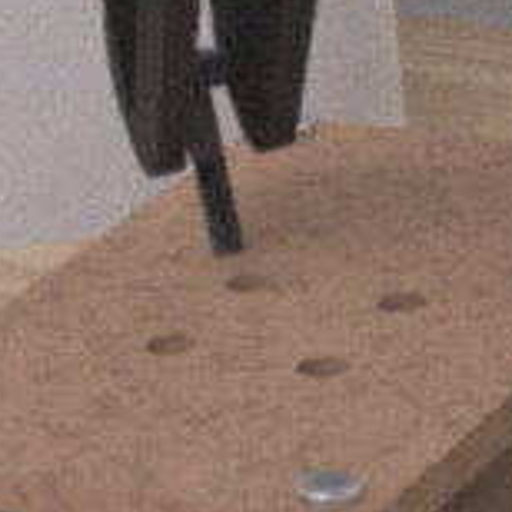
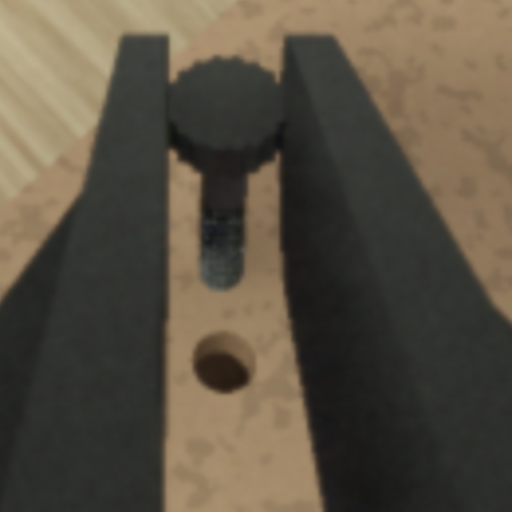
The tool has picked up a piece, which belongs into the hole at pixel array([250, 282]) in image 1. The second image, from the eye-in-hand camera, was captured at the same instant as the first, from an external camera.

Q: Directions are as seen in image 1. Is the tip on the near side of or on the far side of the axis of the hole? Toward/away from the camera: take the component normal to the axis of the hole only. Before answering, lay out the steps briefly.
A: Image 1: tip at (229, 253), hole at (250, 282)
Image 2: tip at (221, 273), hole at (224, 362)
Let g be the gap along the axis, d the offset away from image 1's camera, and s the offset to the right in image 1
s ≈ -2.0 mm
In image 1 it looks 3.6 mm out along the axis: 0.93 g + 0.38 d = 3.6
In image 2 it looks 7.2 mm out along the axis: 0.36 g + 0.93 d + 0.02 s = 7.2
Solving: g = 0.8 mm, d = 7.5 mm
So: far side
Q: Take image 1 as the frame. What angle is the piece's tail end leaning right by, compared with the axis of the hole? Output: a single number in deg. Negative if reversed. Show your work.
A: Tip at (229, 253)
10 mm back along its center line: (210, 168)
If it were straight, that would be at (220, 171)
The difference has a component of 9.5 px left
At about 9.02 px/mm, that's 9.5 / 9.02 = 1.1 mm
Its tail end leans asin(1.1 / 10) = 6° that way, so its tip points right
So: -6
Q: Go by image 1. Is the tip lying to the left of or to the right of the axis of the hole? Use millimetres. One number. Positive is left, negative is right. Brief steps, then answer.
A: Tip at (229, 253), hole at (250, 282)
Gap along the axis ≈ 0.8 mm
Pushed straight in, it lands at (230, 259)
Its miss has a component of 17.8 px left
Scale that way ≈ 9.06 px/mm
Offset = 17.8 / 9.06 = 2.0 mm
So: 2.0
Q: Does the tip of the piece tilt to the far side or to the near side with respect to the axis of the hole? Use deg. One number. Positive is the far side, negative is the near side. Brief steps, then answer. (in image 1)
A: If it were straight, the piece would be seen about 68° from end-on
It's seen about 79° from end-on
Its tail end leans 79 - 68 = 11° to the far side, so its tip points to the near side
So: -11
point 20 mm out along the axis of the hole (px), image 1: (232, 115)
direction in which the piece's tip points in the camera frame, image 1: [0.23, 0.97, 0.07]
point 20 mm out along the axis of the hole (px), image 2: (247, 268)
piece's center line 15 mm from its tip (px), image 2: (224, 166)
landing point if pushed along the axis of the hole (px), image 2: (220, 277)
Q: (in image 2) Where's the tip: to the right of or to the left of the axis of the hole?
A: left
